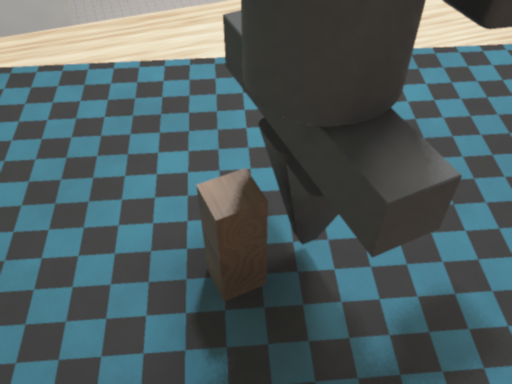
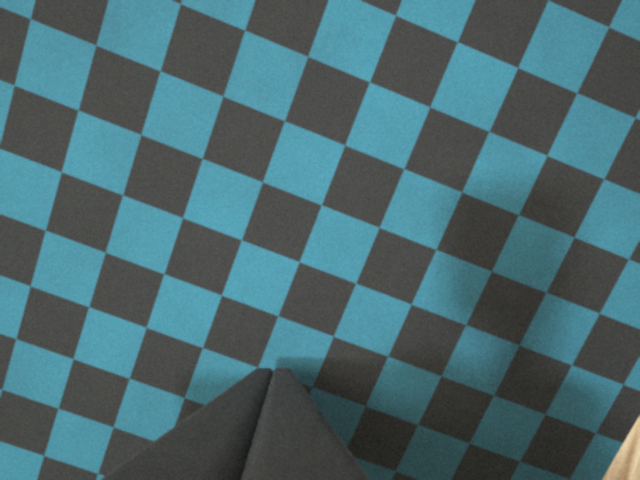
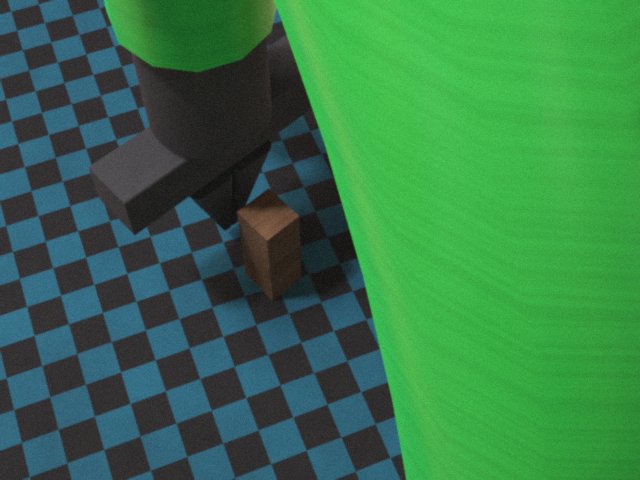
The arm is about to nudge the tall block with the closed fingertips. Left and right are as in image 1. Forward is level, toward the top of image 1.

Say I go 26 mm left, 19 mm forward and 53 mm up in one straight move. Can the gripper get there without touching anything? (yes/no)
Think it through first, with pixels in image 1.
Path of the gripper's tip: (304, 235) to (255, 136)
Height above the table: 13 mm to 66 mm
Nothing is in the way.
Answer: yes
